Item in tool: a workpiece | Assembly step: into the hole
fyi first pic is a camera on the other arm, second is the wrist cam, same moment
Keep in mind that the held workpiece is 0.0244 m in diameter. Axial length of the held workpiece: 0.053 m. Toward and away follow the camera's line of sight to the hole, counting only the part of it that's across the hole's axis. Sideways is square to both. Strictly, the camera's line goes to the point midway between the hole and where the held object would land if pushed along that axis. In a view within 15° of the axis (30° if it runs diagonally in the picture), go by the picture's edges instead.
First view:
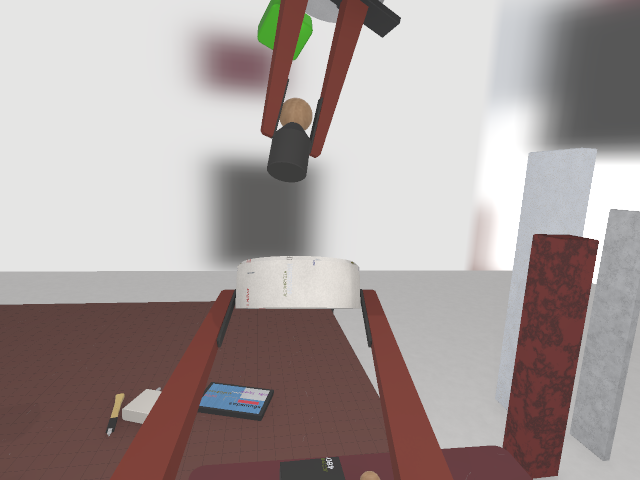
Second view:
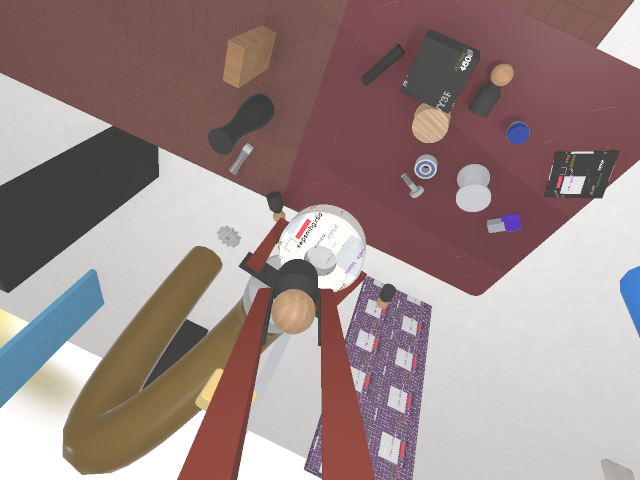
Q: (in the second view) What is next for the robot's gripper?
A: Tilt the workpiece's back end 8 degrees left and 7 degrees away from the camera, pivoting on its leading end. Shift the workpiece 9.1 mm right and 11.4 mm away from the camera. Then push it straight in.
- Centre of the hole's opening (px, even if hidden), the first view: (303, 263)
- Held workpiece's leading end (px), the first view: (286, 172)
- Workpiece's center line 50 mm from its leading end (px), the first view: (297, 106)
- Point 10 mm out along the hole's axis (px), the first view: (303, 245)
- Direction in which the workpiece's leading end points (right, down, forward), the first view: [-0.11, 0.93, -0.34]
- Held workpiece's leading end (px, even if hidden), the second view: (298, 277)
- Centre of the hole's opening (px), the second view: (320, 261)
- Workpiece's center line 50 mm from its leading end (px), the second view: (292, 319)
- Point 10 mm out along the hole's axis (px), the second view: (317, 266)
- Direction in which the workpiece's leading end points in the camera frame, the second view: [0.00, -0.29, 0.96]
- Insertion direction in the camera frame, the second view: [0.17, -0.35, 0.92]
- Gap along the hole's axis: 57.2 mm
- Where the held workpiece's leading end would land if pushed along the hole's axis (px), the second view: (314, 243)
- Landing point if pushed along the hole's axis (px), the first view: (284, 266)
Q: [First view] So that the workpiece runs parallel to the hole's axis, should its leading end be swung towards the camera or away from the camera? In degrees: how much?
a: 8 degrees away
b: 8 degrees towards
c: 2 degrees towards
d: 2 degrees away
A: a
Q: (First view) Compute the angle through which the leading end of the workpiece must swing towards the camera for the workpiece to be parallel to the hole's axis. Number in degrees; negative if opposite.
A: -8
